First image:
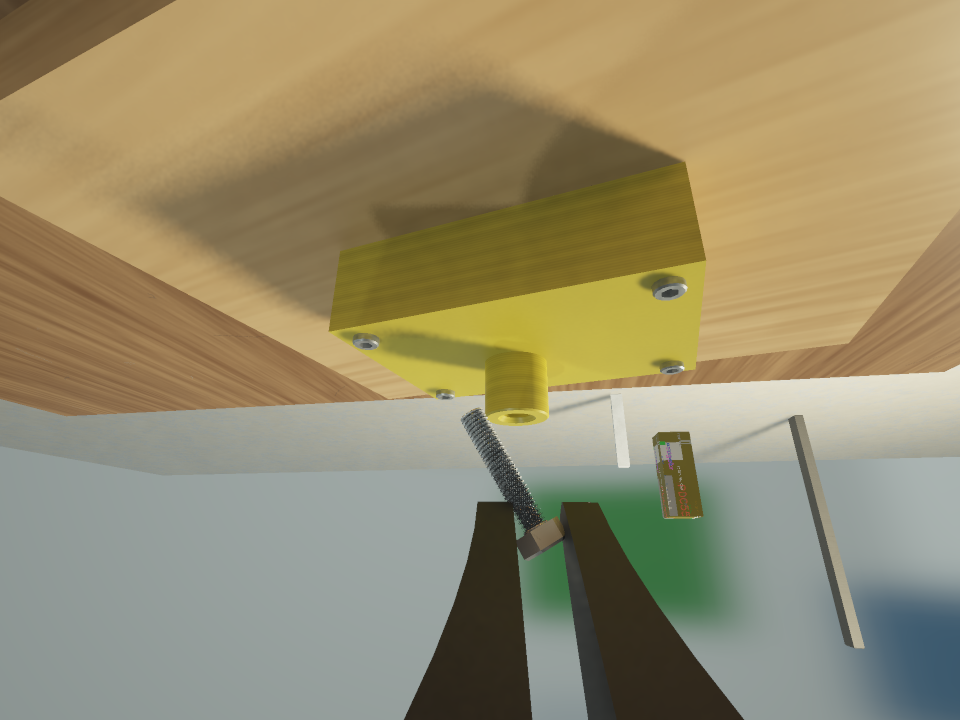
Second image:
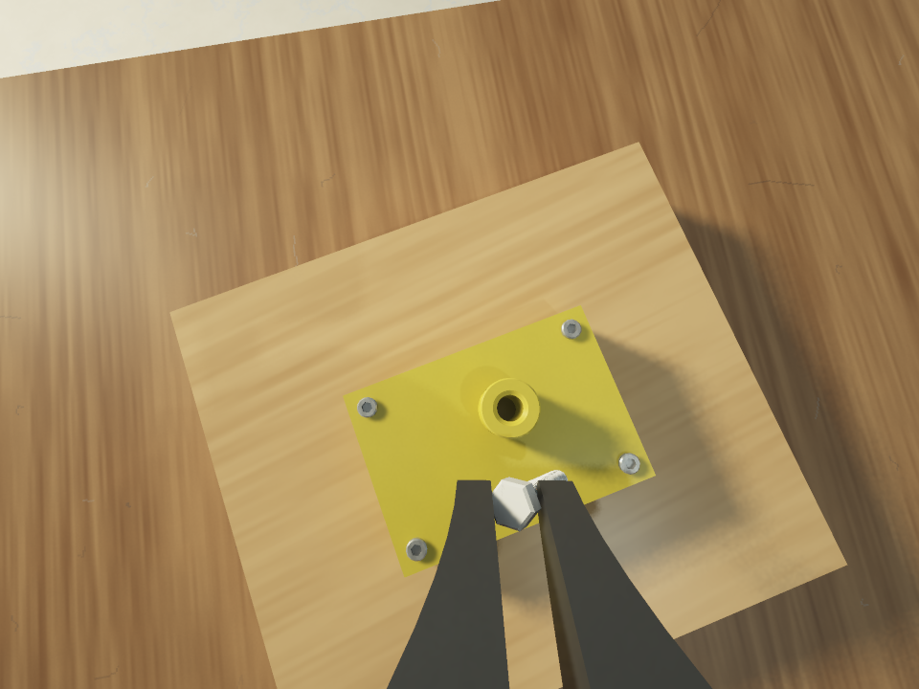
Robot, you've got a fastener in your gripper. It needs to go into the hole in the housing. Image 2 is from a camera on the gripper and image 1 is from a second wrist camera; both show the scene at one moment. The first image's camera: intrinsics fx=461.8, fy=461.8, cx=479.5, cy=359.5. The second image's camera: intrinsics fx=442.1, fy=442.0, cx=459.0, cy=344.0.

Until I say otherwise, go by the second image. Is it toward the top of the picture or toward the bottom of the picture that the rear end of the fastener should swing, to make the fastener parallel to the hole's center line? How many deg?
up, 2°

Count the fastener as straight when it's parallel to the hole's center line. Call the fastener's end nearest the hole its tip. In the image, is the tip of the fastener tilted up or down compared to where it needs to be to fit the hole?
up

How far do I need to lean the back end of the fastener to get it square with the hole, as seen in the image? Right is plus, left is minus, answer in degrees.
29°

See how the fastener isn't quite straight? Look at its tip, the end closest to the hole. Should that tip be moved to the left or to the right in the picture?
Left

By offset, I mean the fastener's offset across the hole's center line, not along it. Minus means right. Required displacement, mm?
10.0 mm

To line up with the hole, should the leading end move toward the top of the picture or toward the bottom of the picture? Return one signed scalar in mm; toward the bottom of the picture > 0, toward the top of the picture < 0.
-16.5

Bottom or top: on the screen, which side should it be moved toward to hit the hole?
top
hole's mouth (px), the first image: (516, 418)
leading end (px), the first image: (471, 414)
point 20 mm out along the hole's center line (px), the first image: (519, 510)
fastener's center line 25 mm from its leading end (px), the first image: (539, 534)
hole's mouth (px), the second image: (510, 408)
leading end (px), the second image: (557, 481)
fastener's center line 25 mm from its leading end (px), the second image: (515, 502)
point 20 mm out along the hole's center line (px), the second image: (521, 406)
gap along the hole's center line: 3.6 mm
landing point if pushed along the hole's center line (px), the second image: (554, 478)
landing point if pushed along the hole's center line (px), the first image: (471, 396)
